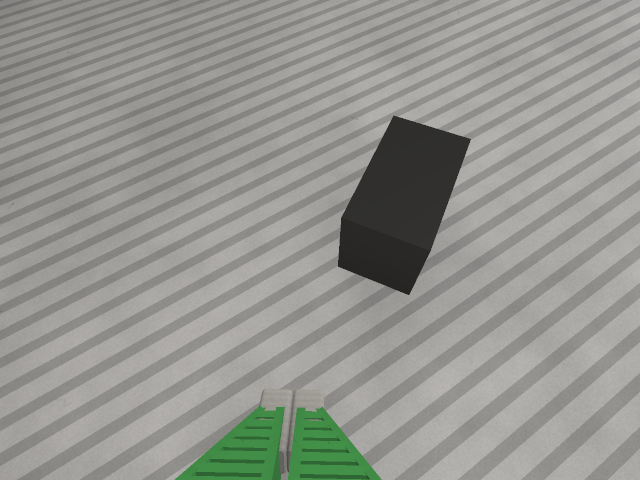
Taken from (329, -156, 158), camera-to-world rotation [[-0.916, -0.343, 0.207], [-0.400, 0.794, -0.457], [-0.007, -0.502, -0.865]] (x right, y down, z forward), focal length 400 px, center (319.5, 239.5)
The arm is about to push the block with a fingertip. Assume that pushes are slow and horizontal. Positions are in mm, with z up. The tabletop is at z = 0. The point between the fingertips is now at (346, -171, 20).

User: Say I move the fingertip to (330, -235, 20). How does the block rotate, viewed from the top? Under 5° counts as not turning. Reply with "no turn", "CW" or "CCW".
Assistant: CCW
